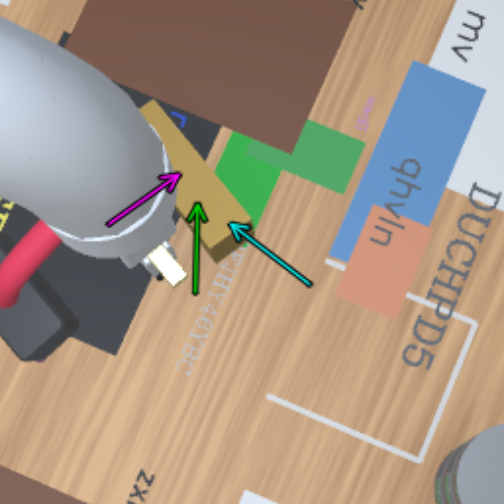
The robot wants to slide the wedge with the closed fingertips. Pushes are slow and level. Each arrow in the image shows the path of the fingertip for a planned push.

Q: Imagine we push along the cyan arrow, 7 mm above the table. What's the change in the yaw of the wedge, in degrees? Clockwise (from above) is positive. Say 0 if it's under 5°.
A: 0
